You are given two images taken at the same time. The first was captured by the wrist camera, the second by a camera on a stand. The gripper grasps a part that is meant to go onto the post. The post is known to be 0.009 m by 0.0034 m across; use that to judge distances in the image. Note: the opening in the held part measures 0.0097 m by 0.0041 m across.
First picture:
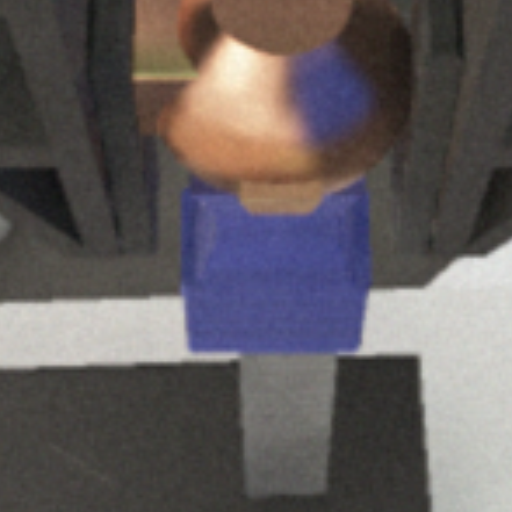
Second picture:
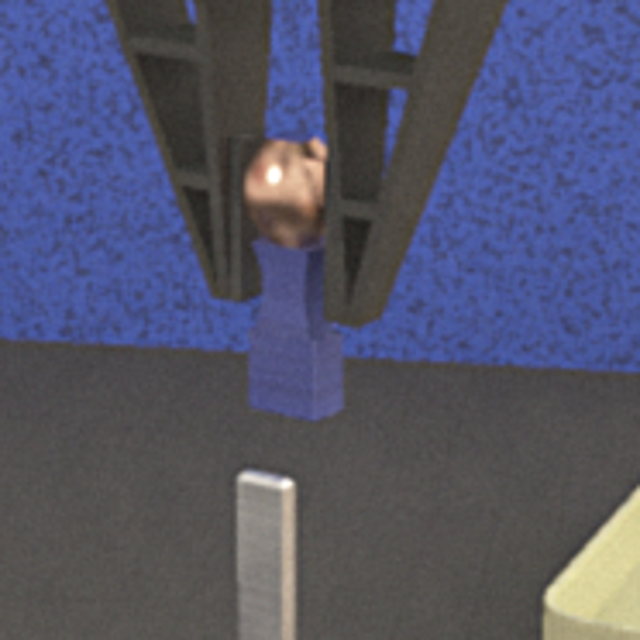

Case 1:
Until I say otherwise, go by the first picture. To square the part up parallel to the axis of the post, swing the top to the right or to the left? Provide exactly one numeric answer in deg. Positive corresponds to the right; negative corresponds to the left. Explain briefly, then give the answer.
Leading end at [273, 307]
30 mm back along its center line: [278, 127]
If it were straight, that would be at [273, 128]
The difference has a component of 5.0 px to the right
At about 15.79 px/mm, that's 5.0 / 15.79 = 0.3 mm
Its top leans asin(0.3 / 30) = 1° that way, so its leading end points to the left
Final answer: -1
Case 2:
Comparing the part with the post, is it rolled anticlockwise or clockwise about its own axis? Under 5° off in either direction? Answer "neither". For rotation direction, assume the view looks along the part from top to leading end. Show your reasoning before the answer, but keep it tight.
Across its leading end, its midline runs from [187, 307] to [359, 307]
Matched to the post, that would run from [187, 309] to [359, 304]
So it's rolled about 2° clockwise
Final answer: neither
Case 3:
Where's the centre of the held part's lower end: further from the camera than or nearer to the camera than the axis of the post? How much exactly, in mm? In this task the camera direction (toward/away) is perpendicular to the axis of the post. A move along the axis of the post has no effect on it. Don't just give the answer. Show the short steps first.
The first picture: leading end at [273, 307], post at [288, 279]
The second picture: leading end at [296, 408], post at [265, 476]
Let g be the gap along the axis, d the offset away from the first picture's camera, and s the offset to the right in the first picture
s ≈ -1.2 mm
In the first picture it looks -2.2 mm out along the axis: 0.39 g + 0.92 d + 0.01 s = -2.2
In the second picture it looks 11.0 mm out along the axis: 0.93 g - 0.28 d + 0.22 s = 11.0
Solving: g = 10.1 mm, d = -6.7 mm
Final answer: Nearer, 6.7 mm
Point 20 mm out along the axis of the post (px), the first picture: [290, 174]
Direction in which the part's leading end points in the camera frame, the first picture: [-0.01, 0.41, 0.91]
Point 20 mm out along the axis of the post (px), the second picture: [264, 359]
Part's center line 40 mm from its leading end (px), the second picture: [293, 168]
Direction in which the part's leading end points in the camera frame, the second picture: [0.00, 0.93, 0.36]
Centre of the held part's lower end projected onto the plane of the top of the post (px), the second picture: [296, 466]
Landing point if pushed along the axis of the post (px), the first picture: [273, 352]
